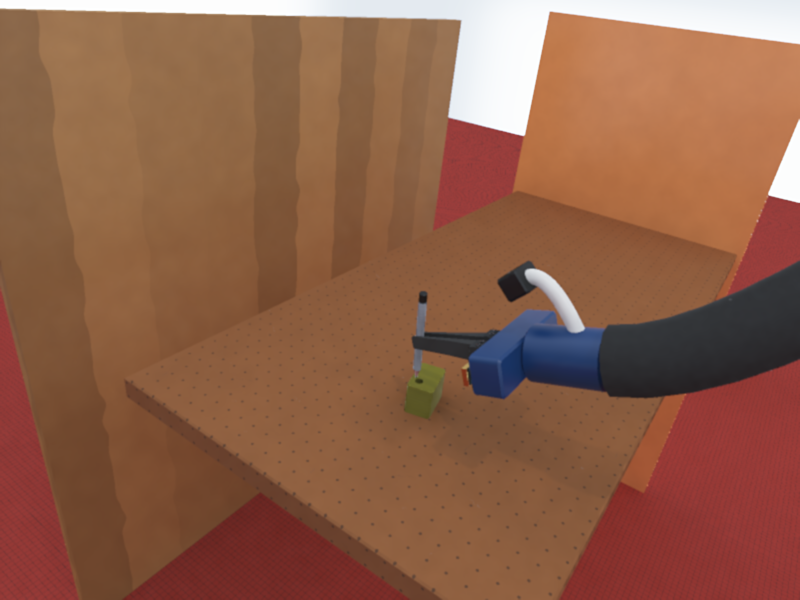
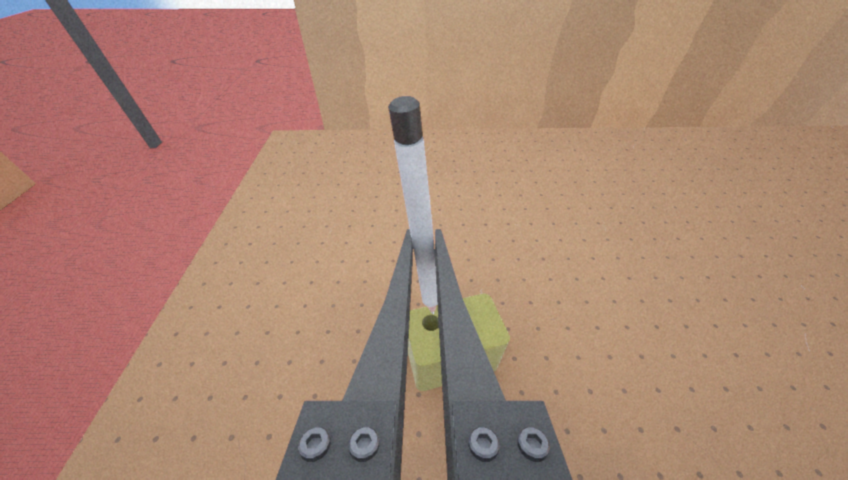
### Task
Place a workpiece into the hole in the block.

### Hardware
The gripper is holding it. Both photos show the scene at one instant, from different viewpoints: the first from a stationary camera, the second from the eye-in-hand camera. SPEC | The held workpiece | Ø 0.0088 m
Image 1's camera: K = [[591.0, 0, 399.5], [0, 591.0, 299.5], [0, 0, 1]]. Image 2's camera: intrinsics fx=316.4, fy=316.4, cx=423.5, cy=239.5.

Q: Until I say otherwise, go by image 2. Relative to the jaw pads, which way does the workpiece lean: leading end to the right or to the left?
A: Right

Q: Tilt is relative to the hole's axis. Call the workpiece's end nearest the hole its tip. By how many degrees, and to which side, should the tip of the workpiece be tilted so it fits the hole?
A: 5° to the left

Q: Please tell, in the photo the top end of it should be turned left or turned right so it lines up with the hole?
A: right

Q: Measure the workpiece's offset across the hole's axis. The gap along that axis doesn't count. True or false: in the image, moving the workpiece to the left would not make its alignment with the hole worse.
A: True

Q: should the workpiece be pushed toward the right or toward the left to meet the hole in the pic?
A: toward the left

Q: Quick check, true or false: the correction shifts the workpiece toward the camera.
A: True

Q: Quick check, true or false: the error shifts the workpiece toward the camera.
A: False
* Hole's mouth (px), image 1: (419, 381)
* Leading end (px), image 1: (416, 378)
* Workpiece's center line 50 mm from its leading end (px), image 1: (419, 342)
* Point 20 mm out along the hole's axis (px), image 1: (421, 366)
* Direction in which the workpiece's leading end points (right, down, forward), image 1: [-0.05, 0.84, 0.55]
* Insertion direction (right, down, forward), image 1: [-0.10, 0.87, 0.48]
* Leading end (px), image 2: (433, 313)
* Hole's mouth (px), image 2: (431, 322)
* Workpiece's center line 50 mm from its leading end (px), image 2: (424, 252)
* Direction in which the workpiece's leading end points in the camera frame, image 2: [0.09, 0.68, 0.73]
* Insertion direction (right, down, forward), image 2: [0.00, 0.68, 0.73]
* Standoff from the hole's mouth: 1.1 mm
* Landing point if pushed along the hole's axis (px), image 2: (432, 314)
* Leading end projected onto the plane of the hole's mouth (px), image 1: (416, 378)

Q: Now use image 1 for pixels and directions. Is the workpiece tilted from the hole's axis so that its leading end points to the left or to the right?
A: Right

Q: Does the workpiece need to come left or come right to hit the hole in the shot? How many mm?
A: Right, 3.8 mm

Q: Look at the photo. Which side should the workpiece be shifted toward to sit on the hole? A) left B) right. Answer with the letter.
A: B
